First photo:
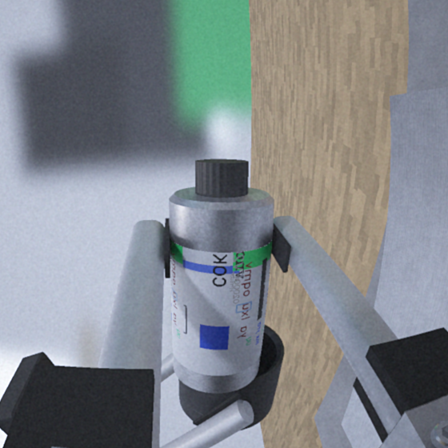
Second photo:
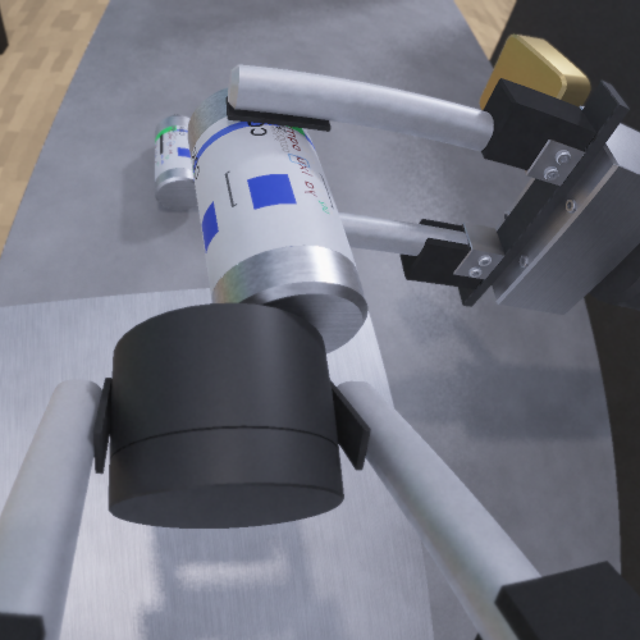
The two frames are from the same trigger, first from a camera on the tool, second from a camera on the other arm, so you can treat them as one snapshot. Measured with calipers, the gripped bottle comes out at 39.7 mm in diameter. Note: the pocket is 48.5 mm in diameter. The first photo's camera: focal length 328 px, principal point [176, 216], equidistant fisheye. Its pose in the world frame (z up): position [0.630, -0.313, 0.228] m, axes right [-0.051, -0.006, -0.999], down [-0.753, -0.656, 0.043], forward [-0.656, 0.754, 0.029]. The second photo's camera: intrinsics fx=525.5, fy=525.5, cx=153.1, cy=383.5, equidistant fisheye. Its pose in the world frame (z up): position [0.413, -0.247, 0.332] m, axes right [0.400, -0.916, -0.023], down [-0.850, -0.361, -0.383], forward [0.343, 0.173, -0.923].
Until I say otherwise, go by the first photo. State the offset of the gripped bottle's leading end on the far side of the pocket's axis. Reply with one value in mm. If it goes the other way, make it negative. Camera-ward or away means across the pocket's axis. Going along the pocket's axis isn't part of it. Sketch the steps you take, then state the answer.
The first photo: leading end at [215, 367], pocket at [231, 345]
The second photo: leading end at [294, 333], pocket at [219, 360]
Let g be the gap along the axis, d the offset away from the first photo's camera, and s the offset to the right in the first photo
s ≈ -6.9 mm
In the first photo it looks -10.8 mm out along the axis: 0.77 g + 0.64 d + 0.02 s = -10.8
In the second photo it looks 19.6 mm across the axis (right is positive): -1.0 d + 0.04 s = 19.6
Solving: g = 2.7 mm, d = -19.9 mm
Answer: -19.9
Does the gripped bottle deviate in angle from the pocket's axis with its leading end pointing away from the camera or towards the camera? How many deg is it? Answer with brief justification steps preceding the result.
If it were straight, the gripped bottle would be seen about 46° from end-on
It's seen about 50° from end-on
Its back end leans 50 - 46 = 4° away from the camera, so its leading end points towards the camera
Answer: 4° towards
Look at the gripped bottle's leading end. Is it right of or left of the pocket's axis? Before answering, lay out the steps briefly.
Leading end at [215, 367], pocket at [231, 345]
Gap along the axis ≈ 2.8 mm
Pushed straight in, it lands at [215, 371]
Its miss has a component of 13.8 px left
Scale that way ≈ 2.01 px/mm
Offset = 13.8 / 2.01 = 6.9 mm
Answer: Left
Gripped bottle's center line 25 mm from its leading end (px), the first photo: [218, 323]
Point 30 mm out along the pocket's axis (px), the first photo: [235, 298]
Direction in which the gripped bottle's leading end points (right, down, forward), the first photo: [0.02, 0.97, 0.24]
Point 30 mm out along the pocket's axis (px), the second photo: [213, 268]
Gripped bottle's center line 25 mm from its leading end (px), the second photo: [277, 254]
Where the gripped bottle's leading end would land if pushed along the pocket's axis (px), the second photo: [295, 342]
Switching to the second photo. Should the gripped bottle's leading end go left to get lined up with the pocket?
Yes
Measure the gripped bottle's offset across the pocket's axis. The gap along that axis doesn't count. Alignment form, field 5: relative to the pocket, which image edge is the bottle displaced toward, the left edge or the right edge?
Right edge
